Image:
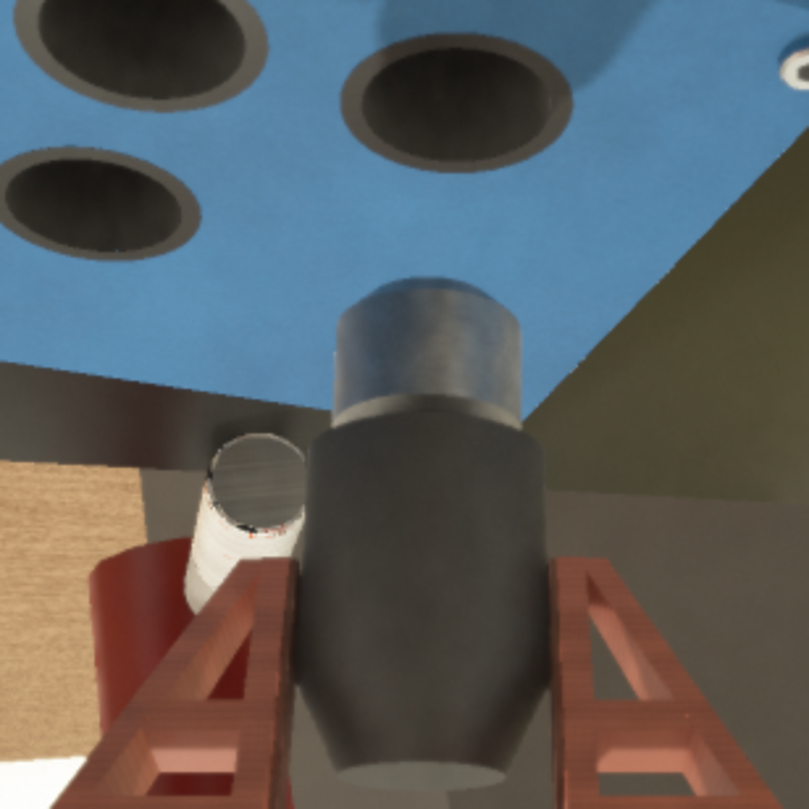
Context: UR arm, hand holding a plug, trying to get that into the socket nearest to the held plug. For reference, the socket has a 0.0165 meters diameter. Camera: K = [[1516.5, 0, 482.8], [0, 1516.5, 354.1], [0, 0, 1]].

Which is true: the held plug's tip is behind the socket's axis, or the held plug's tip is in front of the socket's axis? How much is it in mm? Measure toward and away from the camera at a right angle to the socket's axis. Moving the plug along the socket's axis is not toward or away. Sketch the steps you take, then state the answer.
Tip at (429, 306), socket at (456, 107)
Gap along the axis ≈ 15.5 mm
Pushed straight in, it lands at (430, 157)
Its miss has a component of 50.2 px away from the viewer
Scale that way ≈ 6.6 px/mm
Offset = 50.2 / 6.6 = 7.6 mm
Answer: behind, 7.6 mm
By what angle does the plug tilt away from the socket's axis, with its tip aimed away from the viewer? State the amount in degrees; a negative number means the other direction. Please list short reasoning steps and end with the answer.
If it were straight, the plug would be seen about 61° from end-on
It's seen about 63° from end-on
Its rear end leans 63 - 61 = 2° away from the viewer, so its tip points toward the viewer
Answer: -2
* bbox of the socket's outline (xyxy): [362, 47, 551, 161]
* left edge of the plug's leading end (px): (365, 305)
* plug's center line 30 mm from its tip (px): (423, 649)
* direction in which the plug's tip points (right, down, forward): [0.00, -0.91, 0.42]
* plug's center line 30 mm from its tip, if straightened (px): (425, 646)
